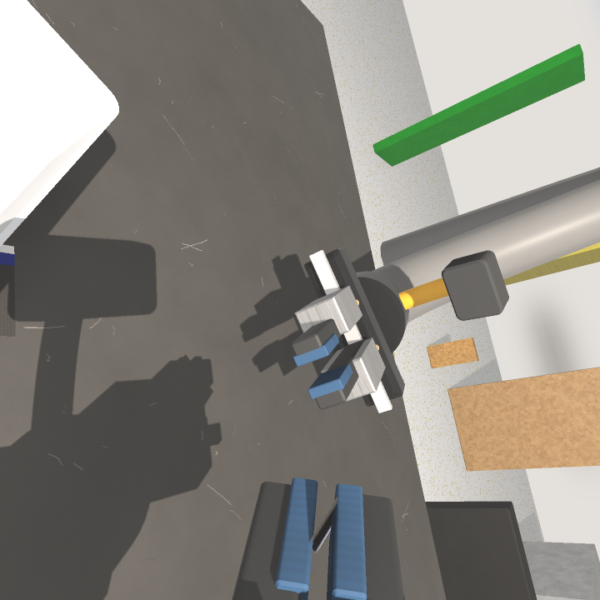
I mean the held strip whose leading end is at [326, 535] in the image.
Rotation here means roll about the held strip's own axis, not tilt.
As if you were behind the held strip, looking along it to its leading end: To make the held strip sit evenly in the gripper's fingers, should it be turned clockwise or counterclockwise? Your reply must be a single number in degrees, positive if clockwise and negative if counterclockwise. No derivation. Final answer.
-29
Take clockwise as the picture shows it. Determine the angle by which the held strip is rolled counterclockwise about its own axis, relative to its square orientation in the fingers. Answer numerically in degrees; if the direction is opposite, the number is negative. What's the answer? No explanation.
-29
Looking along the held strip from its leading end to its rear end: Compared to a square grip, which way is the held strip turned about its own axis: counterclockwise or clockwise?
Counterclockwise
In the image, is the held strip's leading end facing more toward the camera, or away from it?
Away
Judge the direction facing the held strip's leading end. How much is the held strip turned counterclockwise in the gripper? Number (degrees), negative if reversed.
+29
